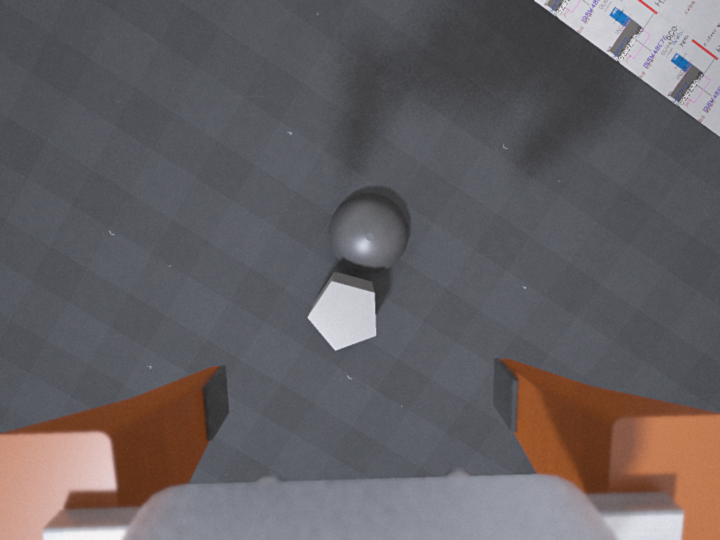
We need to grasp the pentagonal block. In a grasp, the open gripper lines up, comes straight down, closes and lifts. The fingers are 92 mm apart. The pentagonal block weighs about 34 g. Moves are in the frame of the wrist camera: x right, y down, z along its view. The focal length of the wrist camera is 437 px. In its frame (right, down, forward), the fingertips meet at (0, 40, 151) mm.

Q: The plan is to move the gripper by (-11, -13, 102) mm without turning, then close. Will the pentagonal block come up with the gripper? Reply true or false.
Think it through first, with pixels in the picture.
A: Open fingertips: (262, 318) and (421, 314)
Their height above the table: 32 mm
Way in: clear.
The fingers overlap it by 3 mm from their tips.
Width at the pads: 38 mm
Once gripped, the pads press on it head-on.
Weight: about 34 g
Center of mass: (345, 308), 1 mm horizontally from the middle of where it's gripped
The pads can hold that.
Answer: true

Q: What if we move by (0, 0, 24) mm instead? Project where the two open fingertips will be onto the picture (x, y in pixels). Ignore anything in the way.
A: (246, 372) and (475, 366)

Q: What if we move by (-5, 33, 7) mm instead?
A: (219, 475) and (473, 468)

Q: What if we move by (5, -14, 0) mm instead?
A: (240, 349) and (506, 342)

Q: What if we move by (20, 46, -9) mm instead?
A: (281, 538) and (563, 529)

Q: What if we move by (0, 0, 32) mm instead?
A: (251, 367) and (469, 362)

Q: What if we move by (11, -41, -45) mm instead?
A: (217, 269) and (593, 259)

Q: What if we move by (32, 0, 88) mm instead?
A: (334, 345) and (502, 340)
